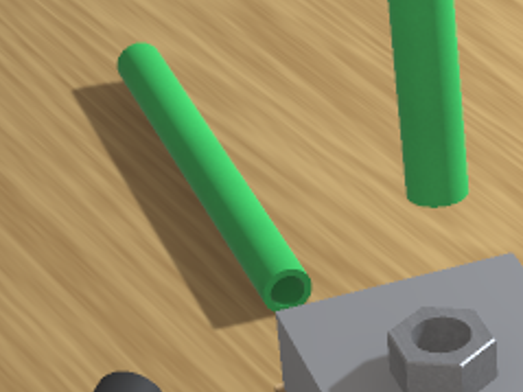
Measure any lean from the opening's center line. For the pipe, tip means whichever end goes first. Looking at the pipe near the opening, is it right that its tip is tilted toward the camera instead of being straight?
Yes
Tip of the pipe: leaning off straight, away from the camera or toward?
Toward
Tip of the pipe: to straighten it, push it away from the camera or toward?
Away
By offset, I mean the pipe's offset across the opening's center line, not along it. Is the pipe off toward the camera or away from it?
toward
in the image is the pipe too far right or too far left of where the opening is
too far right
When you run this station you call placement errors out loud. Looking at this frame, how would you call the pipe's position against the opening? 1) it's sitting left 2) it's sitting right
2
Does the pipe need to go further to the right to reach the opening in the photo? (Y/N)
N
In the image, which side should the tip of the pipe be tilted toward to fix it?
Left
